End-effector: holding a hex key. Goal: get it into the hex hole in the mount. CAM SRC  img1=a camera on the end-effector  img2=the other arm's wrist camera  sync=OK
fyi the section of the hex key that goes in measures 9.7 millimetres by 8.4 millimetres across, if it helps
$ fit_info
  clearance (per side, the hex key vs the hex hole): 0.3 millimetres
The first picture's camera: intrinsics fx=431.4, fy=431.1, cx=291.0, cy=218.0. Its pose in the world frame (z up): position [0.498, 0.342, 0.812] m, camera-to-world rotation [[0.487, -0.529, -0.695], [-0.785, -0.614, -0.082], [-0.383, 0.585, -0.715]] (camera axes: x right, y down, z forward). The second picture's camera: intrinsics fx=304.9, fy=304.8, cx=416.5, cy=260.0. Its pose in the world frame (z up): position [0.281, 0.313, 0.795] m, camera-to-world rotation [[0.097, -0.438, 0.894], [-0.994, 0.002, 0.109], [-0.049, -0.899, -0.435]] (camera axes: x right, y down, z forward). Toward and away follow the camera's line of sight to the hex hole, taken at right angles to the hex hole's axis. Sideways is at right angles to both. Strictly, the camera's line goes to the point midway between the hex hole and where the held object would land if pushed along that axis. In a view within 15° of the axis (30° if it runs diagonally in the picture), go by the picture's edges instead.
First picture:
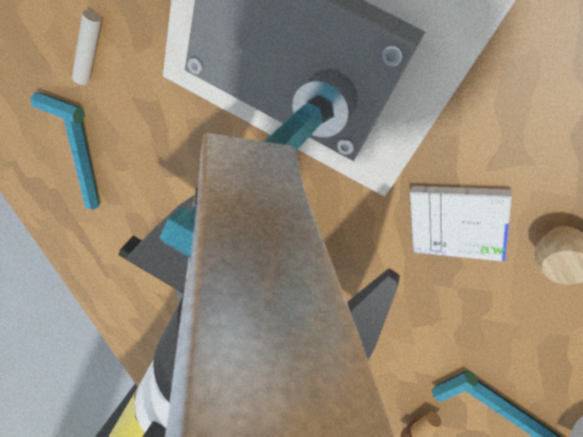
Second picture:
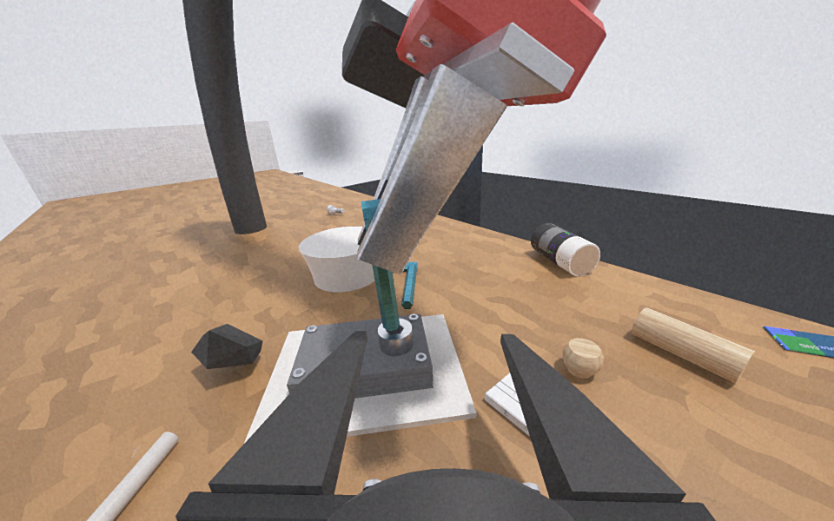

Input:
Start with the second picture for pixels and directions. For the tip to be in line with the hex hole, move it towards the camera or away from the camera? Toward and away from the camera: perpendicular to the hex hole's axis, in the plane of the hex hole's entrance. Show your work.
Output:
The second picture: tip at (391, 326), hex hole at (394, 328)
The first picture: tip at (310, 115), hex hole at (319, 110)
Let g be the gap along the axis, d the offset away from the second picture's camera, and s the offset to the right in the second picture
s ≈ -1.8 mm
In the second picture it looks 1.3 mm out along the axis: 0.79 g + 0.62 d = 1.3
In the first picture it looks 3.3 mm out along the axis: 0.51 g - 0.83 d - 0.23 s = 3.3
Solving: g = 3.0 mm, d = -1.7 mm
=> Away
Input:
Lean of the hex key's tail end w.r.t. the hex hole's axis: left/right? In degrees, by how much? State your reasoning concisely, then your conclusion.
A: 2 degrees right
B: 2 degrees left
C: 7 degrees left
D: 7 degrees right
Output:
Tip at (391, 326)
50 mm back along its center line: (378, 246)
If it were straight, that would be at (383, 246)
The difference has a component of 4.2 px left
At about 2.02 px/mm, that's 4.2 / 2.02 = 2.1 mm
Its tail end leans asin(2.1 / 50) = 2° that way, so its tip points right
=> B
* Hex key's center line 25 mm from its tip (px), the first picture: (277, 148)
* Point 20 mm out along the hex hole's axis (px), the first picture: (297, 136)
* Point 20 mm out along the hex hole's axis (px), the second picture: (391, 299)
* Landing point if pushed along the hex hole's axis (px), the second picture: (392, 330)
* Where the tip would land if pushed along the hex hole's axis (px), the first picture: (313, 111)
